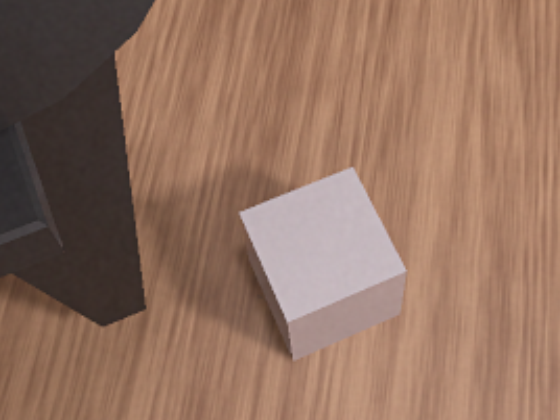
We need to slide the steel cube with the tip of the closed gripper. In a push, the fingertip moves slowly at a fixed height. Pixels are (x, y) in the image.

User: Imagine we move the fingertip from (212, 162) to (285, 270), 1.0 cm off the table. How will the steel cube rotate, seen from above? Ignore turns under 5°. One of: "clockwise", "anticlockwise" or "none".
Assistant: anticlockwise
